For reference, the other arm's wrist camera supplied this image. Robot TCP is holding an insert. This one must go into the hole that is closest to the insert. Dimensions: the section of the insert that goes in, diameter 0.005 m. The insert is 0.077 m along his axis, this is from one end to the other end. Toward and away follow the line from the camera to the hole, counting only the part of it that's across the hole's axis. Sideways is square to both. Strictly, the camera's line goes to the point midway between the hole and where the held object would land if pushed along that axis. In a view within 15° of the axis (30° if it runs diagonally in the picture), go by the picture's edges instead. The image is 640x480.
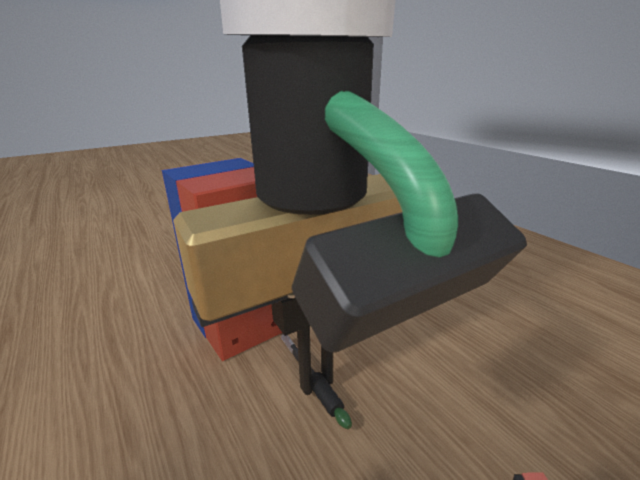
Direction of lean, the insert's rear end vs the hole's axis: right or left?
Left
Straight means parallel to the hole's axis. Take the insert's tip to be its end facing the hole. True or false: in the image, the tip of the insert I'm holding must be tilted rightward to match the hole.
False
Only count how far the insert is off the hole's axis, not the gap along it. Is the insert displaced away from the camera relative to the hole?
Yes
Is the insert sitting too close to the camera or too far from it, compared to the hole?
Too far
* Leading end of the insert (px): (284, 336)
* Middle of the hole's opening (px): (274, 323)
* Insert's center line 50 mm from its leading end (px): (321, 388)
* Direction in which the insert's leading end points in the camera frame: [-0.50, -0.38, 0.78]
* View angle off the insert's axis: 46°
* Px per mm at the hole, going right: 1.5
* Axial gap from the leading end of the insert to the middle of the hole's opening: 9.5 mm
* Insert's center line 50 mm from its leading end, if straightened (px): (330, 384)
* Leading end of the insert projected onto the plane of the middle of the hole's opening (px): (277, 328)
